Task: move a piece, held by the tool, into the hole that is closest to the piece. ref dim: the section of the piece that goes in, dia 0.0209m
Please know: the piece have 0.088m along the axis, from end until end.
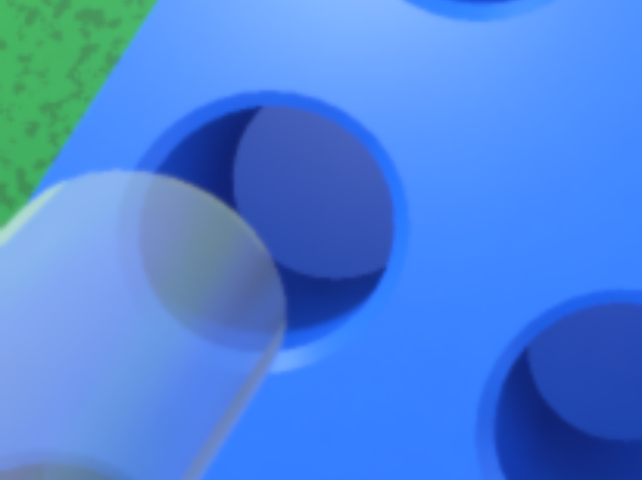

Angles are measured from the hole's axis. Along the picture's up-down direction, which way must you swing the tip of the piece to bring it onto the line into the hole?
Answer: Downward
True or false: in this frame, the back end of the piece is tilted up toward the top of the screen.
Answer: False
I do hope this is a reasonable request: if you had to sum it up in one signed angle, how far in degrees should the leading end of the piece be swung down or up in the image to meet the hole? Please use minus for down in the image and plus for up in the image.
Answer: -19°
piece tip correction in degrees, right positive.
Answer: -8
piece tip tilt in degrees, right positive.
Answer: 8
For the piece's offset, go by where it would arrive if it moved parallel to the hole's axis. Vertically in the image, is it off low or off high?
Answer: High
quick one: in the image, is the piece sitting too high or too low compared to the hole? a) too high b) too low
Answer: a
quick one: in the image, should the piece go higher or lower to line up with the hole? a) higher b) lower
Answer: b
